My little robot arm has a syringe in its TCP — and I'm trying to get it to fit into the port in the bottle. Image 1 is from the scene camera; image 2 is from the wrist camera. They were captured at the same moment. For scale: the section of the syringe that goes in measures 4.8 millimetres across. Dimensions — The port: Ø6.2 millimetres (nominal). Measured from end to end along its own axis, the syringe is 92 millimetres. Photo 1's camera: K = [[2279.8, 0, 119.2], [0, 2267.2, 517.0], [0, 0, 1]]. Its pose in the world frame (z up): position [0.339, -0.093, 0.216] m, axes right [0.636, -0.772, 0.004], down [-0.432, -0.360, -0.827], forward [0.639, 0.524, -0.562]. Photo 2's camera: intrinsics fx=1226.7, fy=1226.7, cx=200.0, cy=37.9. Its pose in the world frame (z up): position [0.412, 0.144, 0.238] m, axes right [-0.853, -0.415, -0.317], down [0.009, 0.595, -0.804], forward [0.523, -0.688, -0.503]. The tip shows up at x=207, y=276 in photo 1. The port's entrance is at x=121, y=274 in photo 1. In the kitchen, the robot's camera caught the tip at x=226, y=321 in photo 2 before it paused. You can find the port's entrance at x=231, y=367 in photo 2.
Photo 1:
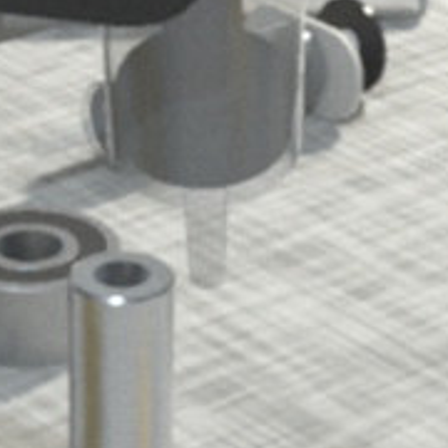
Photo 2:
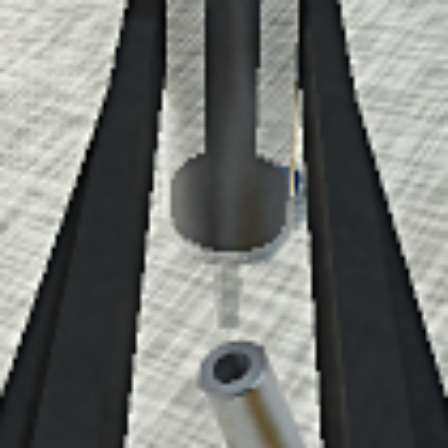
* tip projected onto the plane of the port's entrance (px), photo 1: x=207, y=282
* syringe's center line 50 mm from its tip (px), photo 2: x=232, y=51
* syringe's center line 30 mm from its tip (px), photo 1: x=203, y=60
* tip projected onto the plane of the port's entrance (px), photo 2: x=227, y=324
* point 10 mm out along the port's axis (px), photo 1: x=122, y=189
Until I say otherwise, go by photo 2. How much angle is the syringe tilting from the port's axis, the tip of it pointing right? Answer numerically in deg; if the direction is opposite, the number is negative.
-19
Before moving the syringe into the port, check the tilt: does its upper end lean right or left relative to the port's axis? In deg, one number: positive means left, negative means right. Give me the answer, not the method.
-19
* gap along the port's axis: 0.0007 m
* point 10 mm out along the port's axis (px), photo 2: x=211, y=322
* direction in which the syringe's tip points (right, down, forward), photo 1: [0.04, 0.60, 0.80]
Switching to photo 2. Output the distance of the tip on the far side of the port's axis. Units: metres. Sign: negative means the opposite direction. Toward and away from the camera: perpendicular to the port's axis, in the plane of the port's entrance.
0.0089
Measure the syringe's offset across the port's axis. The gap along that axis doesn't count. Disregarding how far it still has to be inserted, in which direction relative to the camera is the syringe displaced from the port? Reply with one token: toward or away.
away
